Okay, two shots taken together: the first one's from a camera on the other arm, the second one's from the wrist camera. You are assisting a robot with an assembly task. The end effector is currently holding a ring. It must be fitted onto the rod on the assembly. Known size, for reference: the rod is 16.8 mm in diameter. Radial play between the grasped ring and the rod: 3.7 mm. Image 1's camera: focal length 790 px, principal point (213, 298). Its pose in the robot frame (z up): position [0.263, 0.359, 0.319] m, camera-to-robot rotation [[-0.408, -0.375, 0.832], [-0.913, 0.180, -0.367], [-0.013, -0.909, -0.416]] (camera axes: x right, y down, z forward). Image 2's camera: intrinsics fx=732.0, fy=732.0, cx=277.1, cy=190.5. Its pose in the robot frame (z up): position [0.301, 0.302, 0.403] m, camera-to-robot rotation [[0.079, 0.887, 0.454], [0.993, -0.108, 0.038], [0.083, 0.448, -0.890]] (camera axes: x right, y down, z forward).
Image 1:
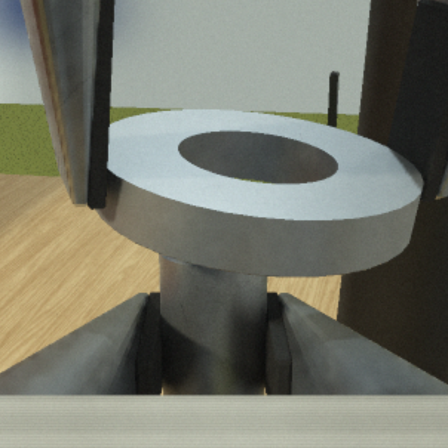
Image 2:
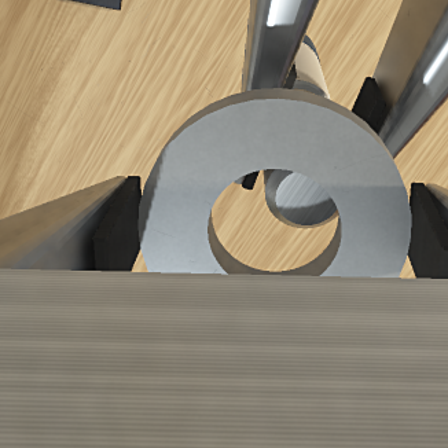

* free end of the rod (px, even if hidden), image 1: (213, 237)
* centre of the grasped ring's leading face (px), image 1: (251, 205)
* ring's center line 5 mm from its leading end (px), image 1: (255, 175)
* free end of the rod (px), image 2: (308, 197)
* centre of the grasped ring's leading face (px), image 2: (275, 214)
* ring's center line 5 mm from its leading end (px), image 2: (274, 225)
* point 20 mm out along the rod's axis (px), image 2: (318, 256)
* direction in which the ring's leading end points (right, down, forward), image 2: [0.01, -0.36, 0.93]
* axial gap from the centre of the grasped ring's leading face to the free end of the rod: 4 mm
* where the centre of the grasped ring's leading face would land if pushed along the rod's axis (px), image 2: (274, 203)
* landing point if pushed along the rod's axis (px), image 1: (251, 230)

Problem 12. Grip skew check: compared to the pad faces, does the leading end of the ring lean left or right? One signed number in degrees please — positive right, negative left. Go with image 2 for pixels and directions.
0

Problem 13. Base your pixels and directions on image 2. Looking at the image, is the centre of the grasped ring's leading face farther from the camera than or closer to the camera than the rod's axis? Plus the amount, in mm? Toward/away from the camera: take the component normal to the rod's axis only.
0 mm

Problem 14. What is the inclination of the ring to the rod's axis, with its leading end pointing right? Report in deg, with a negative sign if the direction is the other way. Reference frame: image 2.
+2

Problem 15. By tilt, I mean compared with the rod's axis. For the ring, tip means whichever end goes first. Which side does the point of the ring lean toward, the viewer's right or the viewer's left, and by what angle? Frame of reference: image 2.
The viewer's right, 2°

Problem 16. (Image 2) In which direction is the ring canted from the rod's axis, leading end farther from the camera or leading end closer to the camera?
farther

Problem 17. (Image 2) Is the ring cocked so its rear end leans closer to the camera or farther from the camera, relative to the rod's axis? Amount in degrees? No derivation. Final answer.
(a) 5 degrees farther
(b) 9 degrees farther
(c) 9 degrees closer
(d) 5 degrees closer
c

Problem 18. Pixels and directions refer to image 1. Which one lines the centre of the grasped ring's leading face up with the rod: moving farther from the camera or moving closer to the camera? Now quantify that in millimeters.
closer, 4 mm

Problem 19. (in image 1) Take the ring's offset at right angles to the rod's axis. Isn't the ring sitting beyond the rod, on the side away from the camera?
Yes
